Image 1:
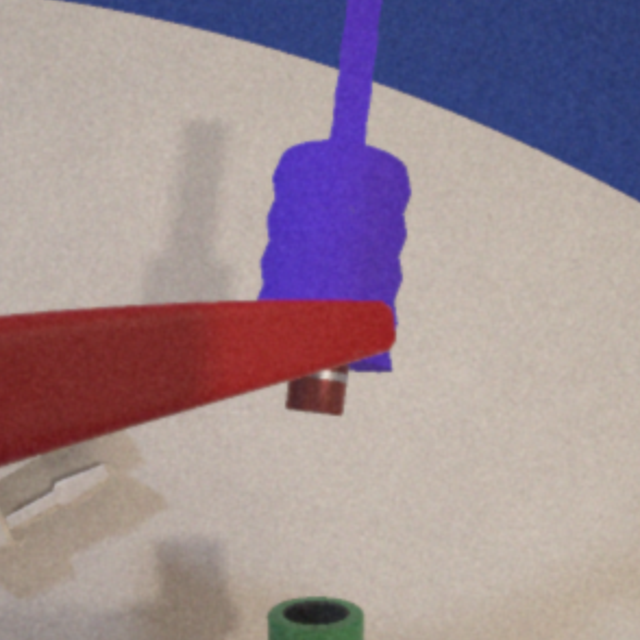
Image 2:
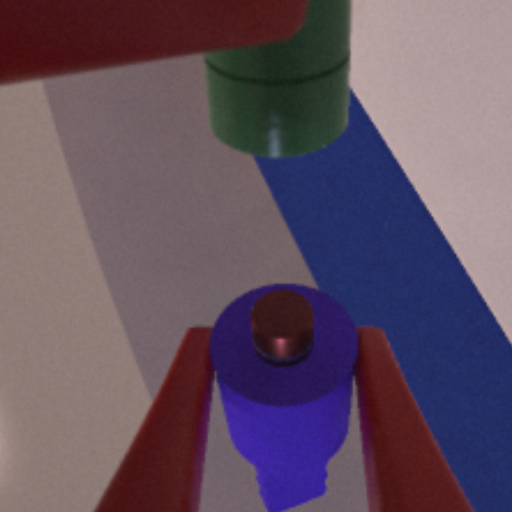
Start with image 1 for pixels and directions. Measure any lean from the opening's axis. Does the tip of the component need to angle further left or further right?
Further right

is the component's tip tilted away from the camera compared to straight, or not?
no

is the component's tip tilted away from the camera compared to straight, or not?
no

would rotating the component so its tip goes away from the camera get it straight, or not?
yes
